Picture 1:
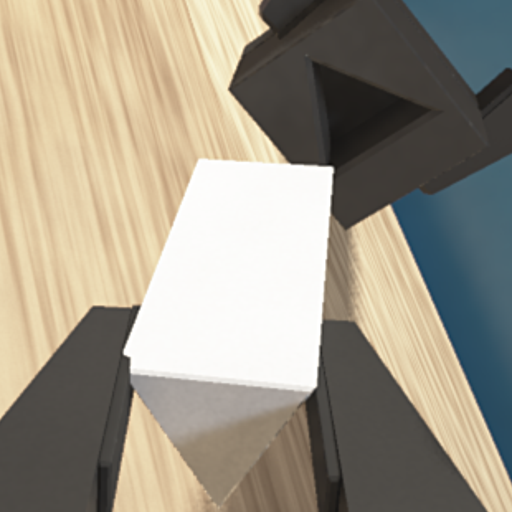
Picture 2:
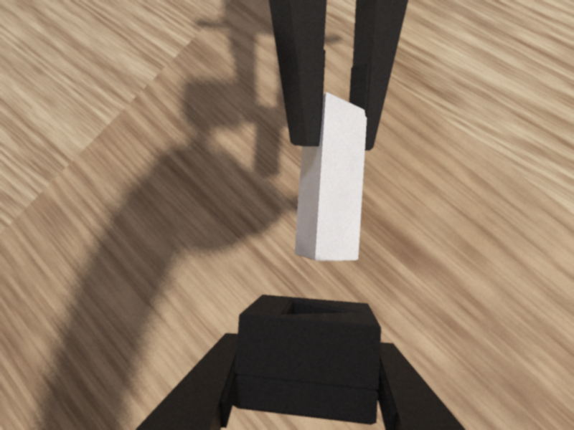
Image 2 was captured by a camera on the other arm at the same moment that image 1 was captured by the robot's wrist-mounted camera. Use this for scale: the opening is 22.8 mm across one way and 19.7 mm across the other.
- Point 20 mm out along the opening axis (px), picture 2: [315, 238]
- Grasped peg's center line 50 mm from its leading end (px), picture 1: [218, 412]
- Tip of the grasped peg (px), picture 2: [322, 258]
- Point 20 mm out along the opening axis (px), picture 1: [354, 173]
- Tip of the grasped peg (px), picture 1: [265, 196]
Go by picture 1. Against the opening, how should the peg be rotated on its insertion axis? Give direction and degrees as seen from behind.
Clockwise 22°
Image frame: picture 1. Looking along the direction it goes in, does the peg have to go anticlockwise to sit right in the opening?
No
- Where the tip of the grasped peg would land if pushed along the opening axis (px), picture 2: [320, 298]
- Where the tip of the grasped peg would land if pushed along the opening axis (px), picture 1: [273, 159]
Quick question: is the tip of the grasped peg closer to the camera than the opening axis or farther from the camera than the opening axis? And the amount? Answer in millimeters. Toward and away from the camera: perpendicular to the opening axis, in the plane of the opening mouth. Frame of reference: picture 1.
Farther, 11 mm
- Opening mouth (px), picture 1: [356, 118]
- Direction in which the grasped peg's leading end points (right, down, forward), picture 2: [-0.07, 1.00, -0.04]
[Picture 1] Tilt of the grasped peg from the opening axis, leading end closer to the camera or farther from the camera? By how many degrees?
Farther, 1 deg
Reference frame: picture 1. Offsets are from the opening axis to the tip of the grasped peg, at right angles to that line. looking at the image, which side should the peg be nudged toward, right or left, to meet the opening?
right
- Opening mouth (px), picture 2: [311, 307]
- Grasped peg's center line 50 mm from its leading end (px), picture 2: [331, 111]
